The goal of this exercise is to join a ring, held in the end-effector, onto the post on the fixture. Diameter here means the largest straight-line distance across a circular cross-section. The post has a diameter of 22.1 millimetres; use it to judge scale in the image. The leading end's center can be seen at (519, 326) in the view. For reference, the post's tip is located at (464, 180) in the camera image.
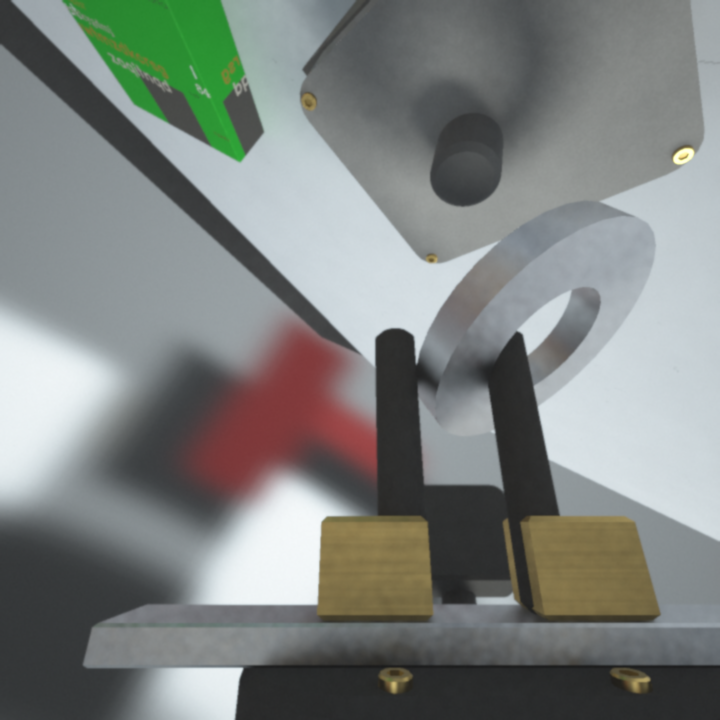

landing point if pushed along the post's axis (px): (521, 209)
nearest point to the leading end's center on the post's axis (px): (447, 295)
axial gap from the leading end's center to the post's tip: 4.83 cm
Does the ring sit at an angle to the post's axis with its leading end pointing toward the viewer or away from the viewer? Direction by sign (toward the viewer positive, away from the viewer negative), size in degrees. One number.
-6
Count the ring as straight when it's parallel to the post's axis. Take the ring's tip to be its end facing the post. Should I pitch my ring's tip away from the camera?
No.
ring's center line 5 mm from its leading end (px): (534, 338)
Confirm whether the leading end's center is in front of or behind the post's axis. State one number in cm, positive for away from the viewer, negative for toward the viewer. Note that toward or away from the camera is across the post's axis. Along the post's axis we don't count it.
1.14
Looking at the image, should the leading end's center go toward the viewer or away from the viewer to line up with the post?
toward
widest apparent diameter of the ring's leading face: 270 px
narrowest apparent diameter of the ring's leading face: 123 px
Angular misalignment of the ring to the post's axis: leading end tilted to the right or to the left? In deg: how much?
42° left
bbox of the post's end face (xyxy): [435, 151, 494, 205]
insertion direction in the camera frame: [0.23, -0.83, 0.50]
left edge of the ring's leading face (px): (415, 385)
